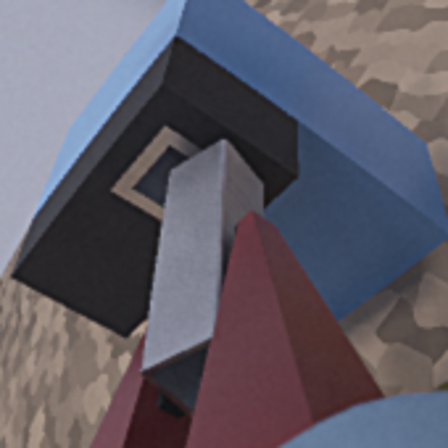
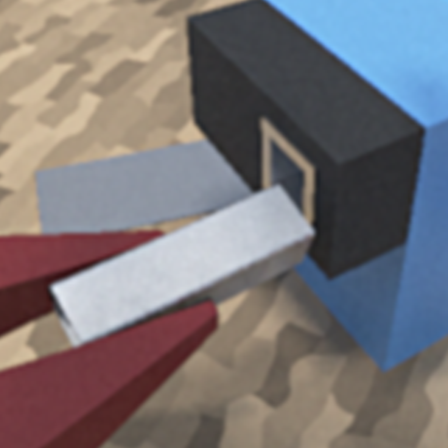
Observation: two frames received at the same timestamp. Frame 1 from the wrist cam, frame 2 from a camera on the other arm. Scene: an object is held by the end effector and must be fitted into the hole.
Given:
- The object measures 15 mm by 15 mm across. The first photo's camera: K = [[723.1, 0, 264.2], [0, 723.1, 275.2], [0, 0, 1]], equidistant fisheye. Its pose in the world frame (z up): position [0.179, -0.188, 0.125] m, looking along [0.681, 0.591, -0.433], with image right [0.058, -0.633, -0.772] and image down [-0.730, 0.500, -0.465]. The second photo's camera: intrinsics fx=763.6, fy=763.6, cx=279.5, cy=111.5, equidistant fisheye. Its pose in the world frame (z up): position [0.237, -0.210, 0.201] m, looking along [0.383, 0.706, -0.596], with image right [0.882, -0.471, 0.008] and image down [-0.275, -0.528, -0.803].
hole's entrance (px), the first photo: (178, 184)
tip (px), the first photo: (216, 179)
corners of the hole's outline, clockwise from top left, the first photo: (169, 144), (226, 181), (186, 221), (131, 188)
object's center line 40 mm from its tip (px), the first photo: (209, 310)
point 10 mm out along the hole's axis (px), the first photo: (173, 212)
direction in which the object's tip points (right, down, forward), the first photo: [-0.02, -0.66, 0.75]
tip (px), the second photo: (289, 224)
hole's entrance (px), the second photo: (286, 178)
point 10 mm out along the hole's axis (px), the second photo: (250, 192)
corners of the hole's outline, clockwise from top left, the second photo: (269, 135), (305, 172), (303, 220), (269, 183)
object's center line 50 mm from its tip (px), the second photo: (93, 317)
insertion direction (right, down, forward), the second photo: [0.85, -0.31, 0.43]
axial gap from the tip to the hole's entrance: 5.7 mm
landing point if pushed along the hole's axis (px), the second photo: (309, 215)
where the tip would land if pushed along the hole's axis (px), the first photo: (218, 164)
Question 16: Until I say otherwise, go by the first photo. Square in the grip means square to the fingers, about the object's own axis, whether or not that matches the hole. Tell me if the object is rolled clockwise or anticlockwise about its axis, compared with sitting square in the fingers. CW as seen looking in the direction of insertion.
clockwise
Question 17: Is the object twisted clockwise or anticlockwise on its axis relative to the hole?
clockwise
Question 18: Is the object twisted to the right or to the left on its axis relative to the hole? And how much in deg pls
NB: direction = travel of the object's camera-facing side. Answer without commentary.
right, 17°
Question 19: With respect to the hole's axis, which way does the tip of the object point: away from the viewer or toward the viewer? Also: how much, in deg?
away, 3°
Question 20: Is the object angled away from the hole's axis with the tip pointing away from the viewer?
yes
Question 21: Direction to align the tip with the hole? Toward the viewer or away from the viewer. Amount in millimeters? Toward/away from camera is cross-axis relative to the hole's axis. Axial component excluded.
away, 7.3 mm
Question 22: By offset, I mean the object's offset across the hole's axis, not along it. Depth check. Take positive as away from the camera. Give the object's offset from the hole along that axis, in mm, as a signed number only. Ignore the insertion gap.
-7.3
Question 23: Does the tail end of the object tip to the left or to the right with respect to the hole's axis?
right
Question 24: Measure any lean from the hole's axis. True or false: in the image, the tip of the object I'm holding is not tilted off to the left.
False
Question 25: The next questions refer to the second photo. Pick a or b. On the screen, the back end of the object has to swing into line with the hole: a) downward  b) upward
b
